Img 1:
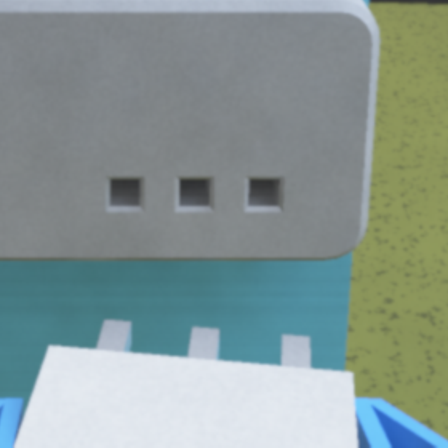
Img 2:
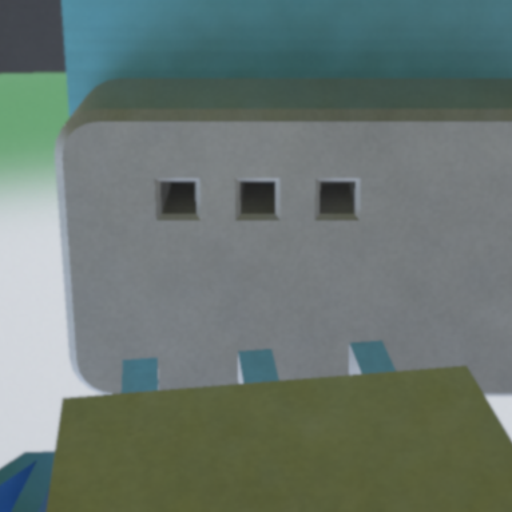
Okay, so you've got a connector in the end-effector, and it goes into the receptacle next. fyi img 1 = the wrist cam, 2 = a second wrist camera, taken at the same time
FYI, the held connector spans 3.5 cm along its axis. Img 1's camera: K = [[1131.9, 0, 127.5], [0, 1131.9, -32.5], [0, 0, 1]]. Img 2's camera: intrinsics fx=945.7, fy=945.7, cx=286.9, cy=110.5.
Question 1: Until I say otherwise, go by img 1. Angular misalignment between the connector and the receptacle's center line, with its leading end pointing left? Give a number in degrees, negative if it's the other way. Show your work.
Leading end at [205, 339]
20 mm back along its center line: [192, 440]
If it were straight, that would be at [216, 441]
The difference has a component of 24.0 px left
At about 8.47 px/mm, that's 24.0 / 8.47 = 2.8 mm
Its back end leans asin(2.8 / 20) = 8° that way, so its leading end points right
Answer: -8
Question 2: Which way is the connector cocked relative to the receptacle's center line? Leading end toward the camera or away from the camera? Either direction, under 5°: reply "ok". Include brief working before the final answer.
Leading end at [205, 339]
20 mm back along its center line: [192, 440]
If it were straight, that would be at [216, 441]
The difference has a component of 3.0 px toward the camera
At about 7.09 px/mm, that's 3.0 / 7.09 = 0.4 mm
Its back end leans asin(0.4 / 20) = 1° that way, so its leading end points away from the camera
Answer: ok
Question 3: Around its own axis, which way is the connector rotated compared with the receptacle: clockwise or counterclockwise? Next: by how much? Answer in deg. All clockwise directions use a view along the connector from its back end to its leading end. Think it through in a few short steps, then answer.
Across its leading end, its midline runs from [104, 331] to [309, 348]
Matched to the receptacle, that would run from [104, 331] to [309, 348]
So it's rolled about 0°
Answer: 0°
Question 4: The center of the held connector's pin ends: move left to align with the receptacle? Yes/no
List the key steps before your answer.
Leading end at [205, 339], receptacle at [194, 194]
Gap along the axis ≈ 43.7 mm
Pushed straight in, it lands at [189, 186]
Its miss has a component of 4.7 px left
Scale that way ≈ 5.82 px/mm
Offset = 4.7 / 5.82 = 0.8 mm
Answer: no
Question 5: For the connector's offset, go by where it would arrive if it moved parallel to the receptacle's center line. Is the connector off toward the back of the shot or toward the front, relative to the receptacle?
Toward the front
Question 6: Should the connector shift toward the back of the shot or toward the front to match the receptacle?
Toward the back
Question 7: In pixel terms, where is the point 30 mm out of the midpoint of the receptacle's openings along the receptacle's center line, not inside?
[206, 292]
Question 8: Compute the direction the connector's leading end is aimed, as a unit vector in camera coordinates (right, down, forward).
[0.14, -0.28, 0.95]
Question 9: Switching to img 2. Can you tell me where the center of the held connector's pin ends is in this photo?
[254, 364]
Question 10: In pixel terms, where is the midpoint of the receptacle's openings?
[257, 199]
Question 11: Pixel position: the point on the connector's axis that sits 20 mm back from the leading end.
[280, 489]
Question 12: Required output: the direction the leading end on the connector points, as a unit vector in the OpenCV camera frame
[-0.14, -0.28, 0.95]
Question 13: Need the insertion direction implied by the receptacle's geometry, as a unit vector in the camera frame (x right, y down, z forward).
[0.00, -0.28, 0.96]
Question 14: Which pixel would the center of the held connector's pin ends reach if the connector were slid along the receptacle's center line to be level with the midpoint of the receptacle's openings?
[264, 209]
